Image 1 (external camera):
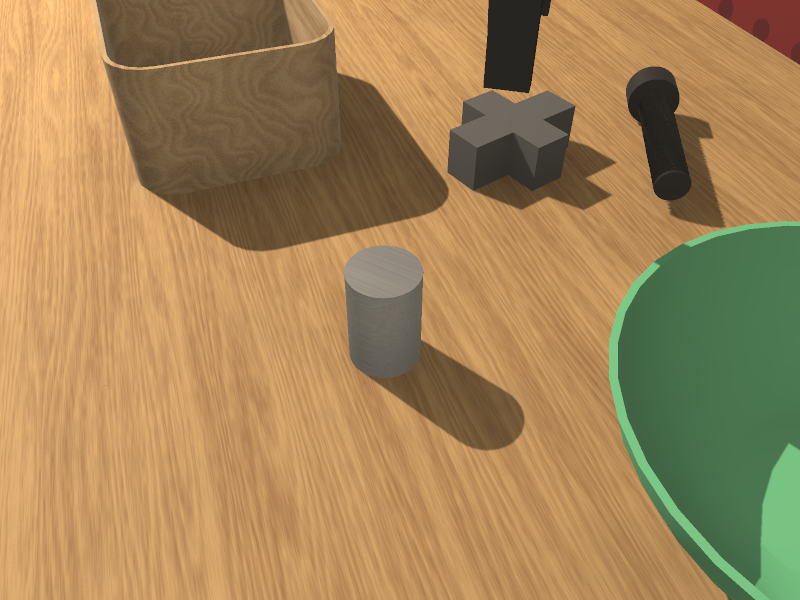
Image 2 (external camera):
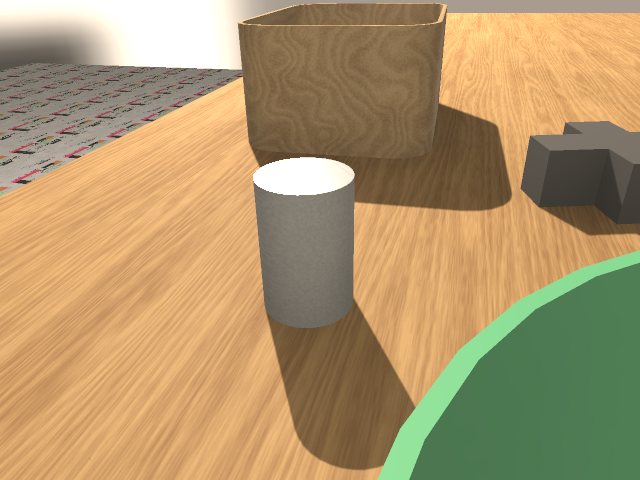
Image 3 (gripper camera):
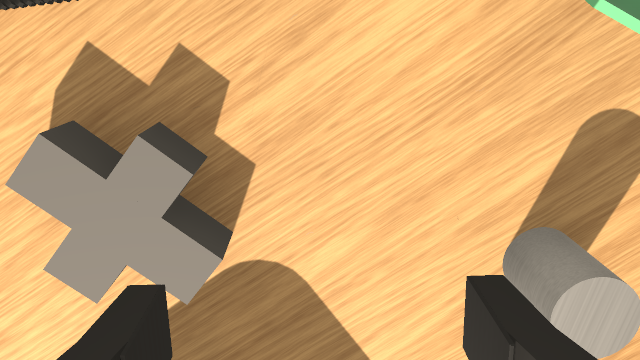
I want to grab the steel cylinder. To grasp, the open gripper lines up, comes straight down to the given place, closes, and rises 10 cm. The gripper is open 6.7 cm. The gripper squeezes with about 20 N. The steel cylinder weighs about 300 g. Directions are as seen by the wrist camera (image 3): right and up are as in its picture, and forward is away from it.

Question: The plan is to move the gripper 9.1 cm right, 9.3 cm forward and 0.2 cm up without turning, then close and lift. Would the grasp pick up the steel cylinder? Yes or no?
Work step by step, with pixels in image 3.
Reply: Open fingertips: [462, 254] and [629, 249]
Their height above the table: 1.5 cm
Way in: clear.
The fingers overlap it by 3.3 cm from their tips.
Width at the pads: 3.1 cm
Once gripped, the pads press on it about 10° from head-on.
Weight: about 300 g
Center of mass: [564, 287], 1.0 cm horizontally from the middle of where it's gripped
The pads can hold that.
Answer: Yes

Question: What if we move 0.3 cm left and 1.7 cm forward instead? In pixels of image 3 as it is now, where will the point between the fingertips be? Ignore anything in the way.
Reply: [305, 299]

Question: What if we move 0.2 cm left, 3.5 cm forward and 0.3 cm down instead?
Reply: [312, 297]
